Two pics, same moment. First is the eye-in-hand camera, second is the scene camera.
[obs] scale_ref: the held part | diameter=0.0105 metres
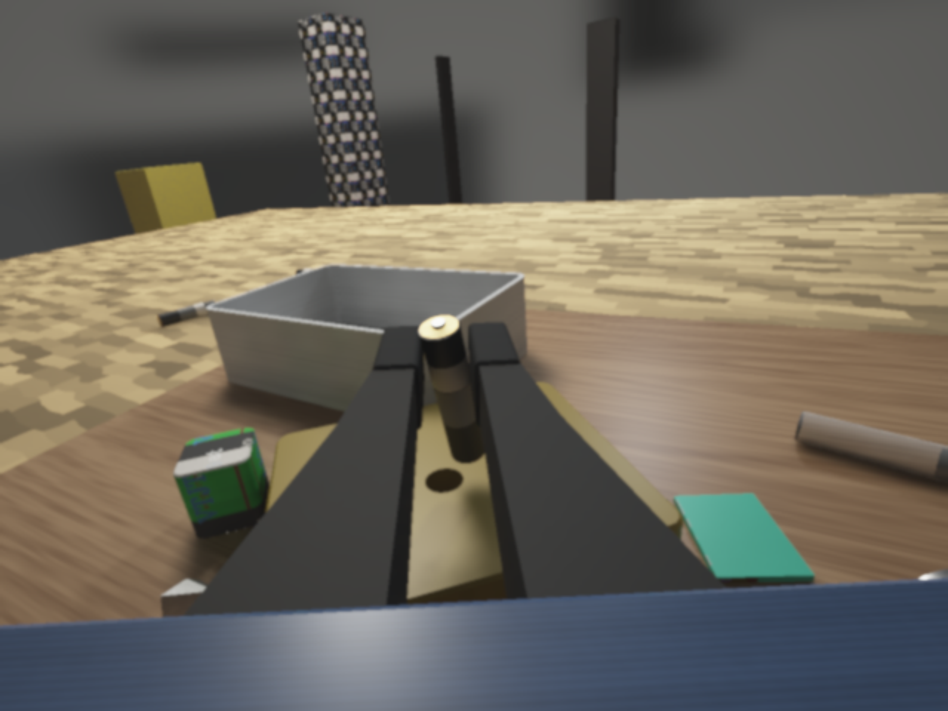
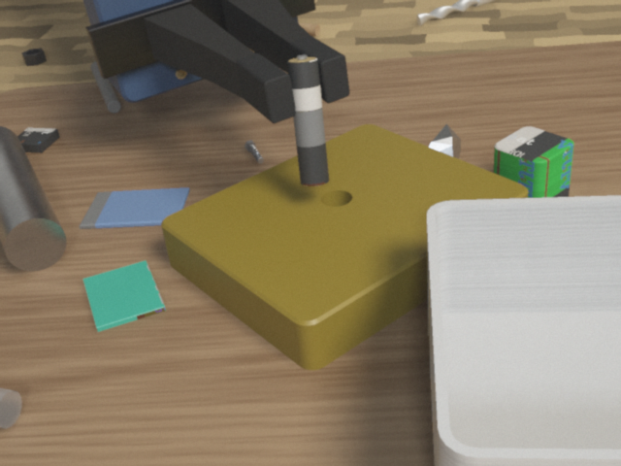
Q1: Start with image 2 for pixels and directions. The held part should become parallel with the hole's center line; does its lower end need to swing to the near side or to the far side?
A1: far side
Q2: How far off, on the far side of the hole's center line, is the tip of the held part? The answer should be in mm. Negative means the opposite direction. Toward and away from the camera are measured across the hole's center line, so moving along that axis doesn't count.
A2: -4
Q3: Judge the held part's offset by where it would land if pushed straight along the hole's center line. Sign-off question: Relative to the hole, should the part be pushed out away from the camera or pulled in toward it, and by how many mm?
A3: Out away from the camera, 4 mm
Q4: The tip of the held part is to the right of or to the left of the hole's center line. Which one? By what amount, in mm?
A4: 7 mm left
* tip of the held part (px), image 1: (468, 450)
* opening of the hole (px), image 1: (444, 480)
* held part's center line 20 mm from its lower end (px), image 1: (456, 400)
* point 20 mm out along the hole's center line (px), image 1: (436, 423)
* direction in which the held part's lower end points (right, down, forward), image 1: [0.18, 0.81, 0.56]
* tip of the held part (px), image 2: (314, 182)
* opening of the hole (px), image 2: (336, 198)
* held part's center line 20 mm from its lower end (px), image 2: (309, 128)
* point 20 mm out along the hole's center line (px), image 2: (332, 150)
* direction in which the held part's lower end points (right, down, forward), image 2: [0.10, 0.93, 0.34]
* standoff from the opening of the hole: 10 mm
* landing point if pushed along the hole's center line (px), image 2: (317, 205)
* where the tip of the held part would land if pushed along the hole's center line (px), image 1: (471, 477)
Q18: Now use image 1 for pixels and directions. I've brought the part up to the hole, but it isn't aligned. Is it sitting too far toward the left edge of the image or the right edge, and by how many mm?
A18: The right edge, 8 mm
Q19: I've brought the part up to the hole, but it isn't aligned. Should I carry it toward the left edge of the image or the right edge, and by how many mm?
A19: The left edge, 8 mm
